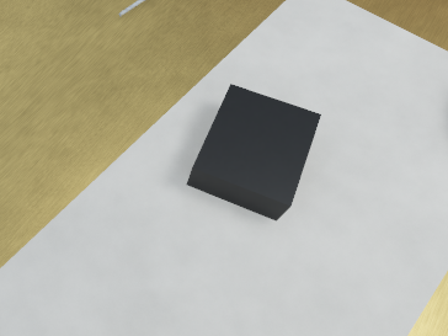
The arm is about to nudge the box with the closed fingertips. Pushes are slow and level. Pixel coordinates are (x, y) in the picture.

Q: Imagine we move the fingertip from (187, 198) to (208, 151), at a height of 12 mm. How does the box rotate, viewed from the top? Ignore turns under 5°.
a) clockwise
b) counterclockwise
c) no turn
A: a
